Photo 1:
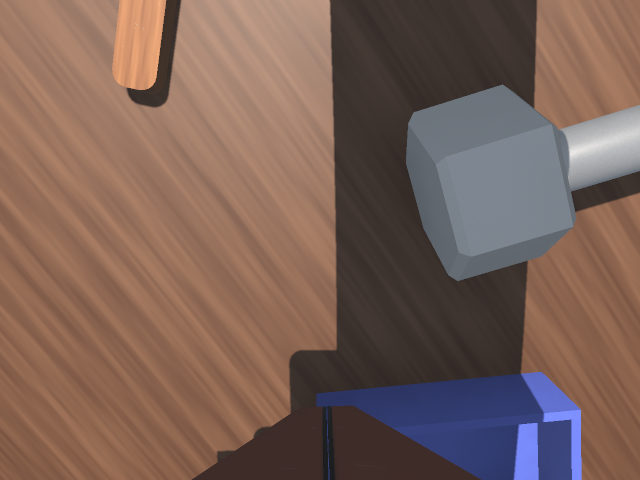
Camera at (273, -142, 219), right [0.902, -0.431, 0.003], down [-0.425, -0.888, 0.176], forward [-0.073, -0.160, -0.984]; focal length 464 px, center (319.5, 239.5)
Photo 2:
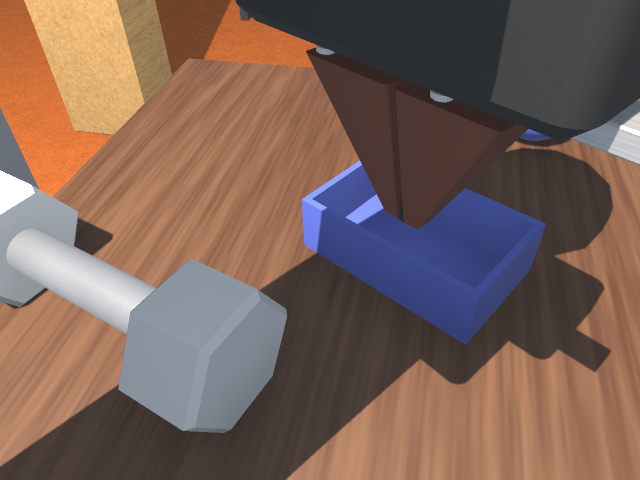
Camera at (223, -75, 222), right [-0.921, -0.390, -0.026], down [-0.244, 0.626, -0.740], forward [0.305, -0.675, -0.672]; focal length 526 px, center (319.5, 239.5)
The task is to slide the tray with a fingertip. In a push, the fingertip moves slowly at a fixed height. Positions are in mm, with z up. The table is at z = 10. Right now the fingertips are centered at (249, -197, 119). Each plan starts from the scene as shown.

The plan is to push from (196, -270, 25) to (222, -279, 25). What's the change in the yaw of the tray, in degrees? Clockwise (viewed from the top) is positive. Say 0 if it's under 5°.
0

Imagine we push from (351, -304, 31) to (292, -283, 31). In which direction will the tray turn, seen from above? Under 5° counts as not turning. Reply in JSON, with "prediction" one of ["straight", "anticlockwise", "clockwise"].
{"prediction": "anticlockwise"}

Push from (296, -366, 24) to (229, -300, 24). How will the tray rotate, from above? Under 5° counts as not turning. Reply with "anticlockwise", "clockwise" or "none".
clockwise

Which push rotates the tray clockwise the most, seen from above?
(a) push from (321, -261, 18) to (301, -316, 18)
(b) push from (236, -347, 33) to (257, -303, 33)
(a)

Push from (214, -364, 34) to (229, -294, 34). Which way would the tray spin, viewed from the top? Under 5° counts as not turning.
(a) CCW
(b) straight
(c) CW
c
